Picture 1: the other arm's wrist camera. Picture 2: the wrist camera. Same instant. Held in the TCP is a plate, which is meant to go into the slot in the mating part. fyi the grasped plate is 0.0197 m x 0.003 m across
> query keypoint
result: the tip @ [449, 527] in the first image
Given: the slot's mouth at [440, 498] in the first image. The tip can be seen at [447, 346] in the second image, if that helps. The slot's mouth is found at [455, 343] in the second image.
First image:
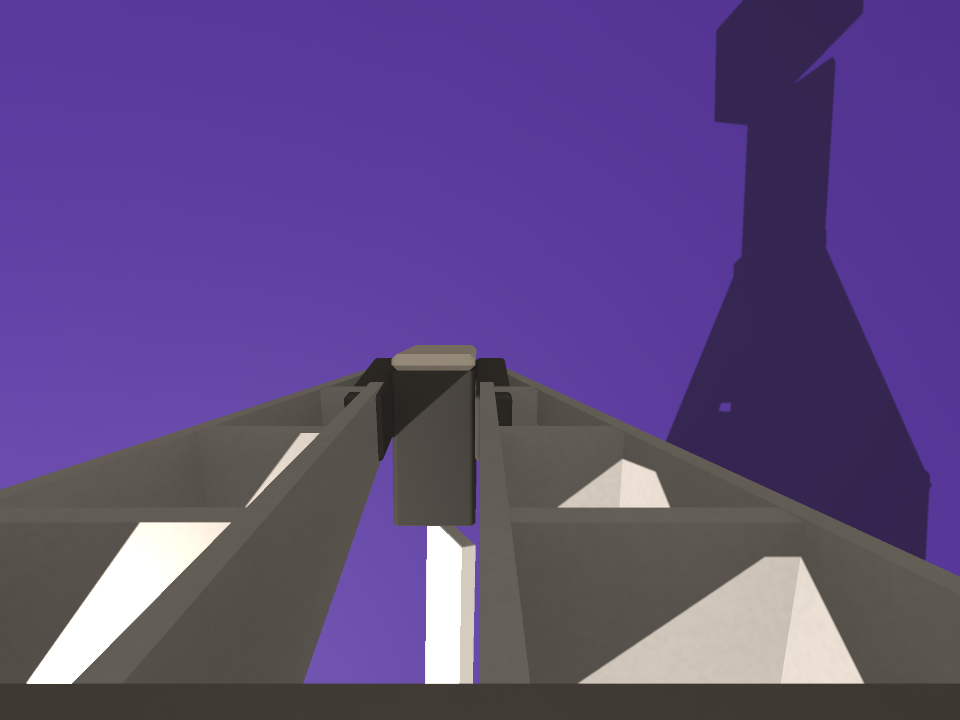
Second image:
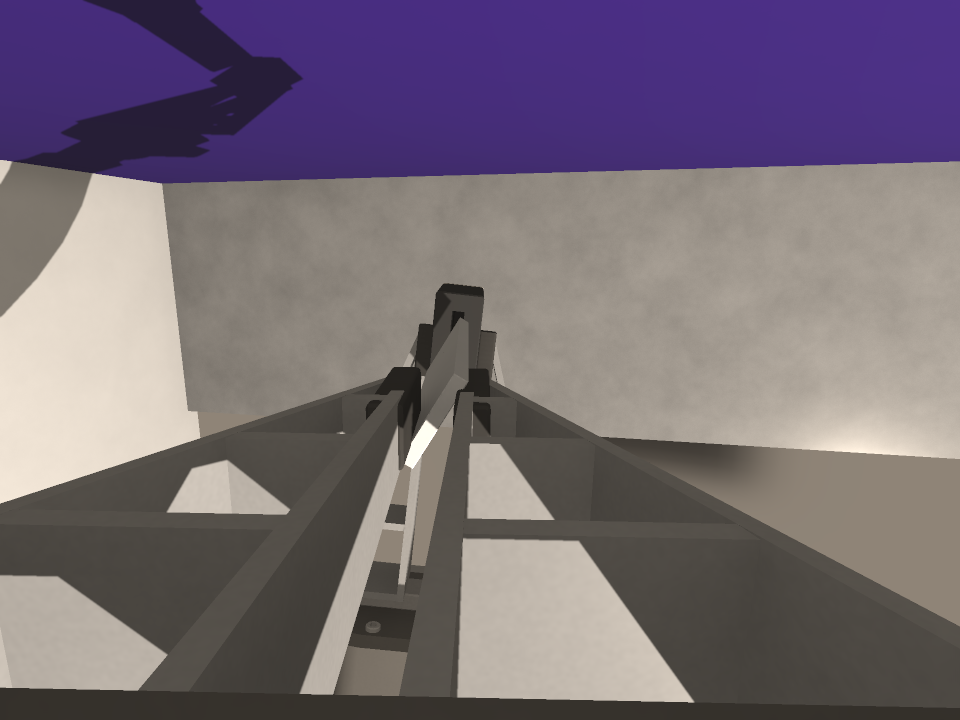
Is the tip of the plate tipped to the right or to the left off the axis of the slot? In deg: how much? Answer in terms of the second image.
left, 1°
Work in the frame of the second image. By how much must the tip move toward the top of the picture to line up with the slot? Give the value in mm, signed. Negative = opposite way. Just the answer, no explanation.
0
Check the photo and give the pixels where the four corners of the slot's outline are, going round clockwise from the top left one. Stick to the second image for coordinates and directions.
[452, 310], [464, 312], [457, 375], [445, 373]
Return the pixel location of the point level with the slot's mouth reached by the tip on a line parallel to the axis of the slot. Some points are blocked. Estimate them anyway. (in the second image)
[448, 342]
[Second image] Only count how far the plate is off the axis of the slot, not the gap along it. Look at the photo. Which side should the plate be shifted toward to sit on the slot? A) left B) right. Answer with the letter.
B
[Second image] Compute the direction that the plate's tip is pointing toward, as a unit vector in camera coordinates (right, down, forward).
[-0.02, -0.22, 0.98]
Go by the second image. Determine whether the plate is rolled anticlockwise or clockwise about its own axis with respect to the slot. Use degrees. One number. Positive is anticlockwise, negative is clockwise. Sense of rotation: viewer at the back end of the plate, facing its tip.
-25
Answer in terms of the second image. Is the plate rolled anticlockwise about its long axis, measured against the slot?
no
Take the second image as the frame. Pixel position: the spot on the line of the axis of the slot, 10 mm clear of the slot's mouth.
[453, 349]
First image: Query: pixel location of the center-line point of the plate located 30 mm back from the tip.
[447, 660]
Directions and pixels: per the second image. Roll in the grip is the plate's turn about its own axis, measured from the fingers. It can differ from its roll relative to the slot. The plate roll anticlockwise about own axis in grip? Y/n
no
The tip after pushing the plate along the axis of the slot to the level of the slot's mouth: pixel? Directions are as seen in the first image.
[449, 498]
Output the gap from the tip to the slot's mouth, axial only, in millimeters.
6 mm
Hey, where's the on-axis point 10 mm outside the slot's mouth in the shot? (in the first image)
[440, 543]
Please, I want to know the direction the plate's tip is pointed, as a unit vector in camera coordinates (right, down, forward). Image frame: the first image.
[0.02, -1.00, -0.08]
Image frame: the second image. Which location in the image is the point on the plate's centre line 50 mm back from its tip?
[438, 392]
